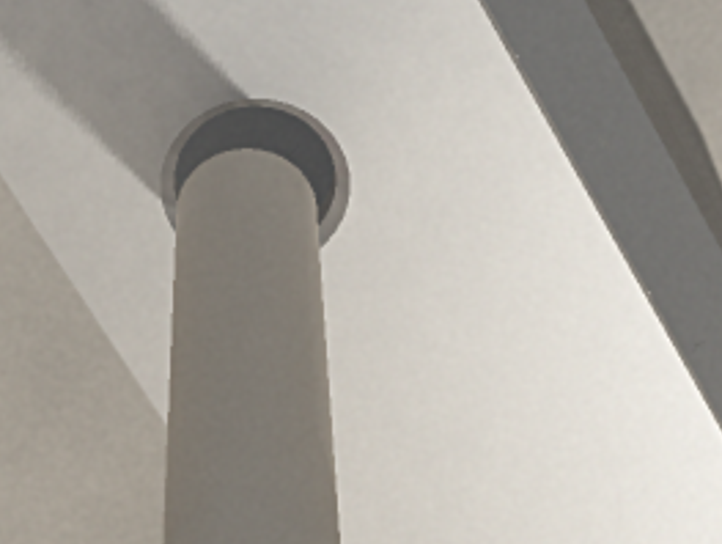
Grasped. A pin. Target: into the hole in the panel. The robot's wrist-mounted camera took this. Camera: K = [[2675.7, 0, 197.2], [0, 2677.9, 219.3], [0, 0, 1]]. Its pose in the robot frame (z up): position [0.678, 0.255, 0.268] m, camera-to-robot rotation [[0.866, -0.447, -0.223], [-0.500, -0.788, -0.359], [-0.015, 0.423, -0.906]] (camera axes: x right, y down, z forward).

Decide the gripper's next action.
It's lined up and straight, so push it straight in.
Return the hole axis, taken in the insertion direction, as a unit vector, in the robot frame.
[0.00, 0.00, -1.00]
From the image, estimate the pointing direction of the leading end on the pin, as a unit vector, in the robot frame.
[0.00, 0.00, -1.00]
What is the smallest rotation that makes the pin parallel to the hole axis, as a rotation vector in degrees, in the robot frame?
[0, 0, 0]
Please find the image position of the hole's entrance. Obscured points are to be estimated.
[255, 186]
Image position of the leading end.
[246, 213]
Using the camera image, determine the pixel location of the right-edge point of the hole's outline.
[336, 185]
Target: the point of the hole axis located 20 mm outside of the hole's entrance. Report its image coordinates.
[256, 311]
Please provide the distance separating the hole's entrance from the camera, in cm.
19.5 cm
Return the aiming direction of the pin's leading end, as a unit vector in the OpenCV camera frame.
[0.01, -0.42, 0.91]
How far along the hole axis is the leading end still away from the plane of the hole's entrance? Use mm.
3.7 mm
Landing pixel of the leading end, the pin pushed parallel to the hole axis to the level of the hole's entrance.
[246, 191]
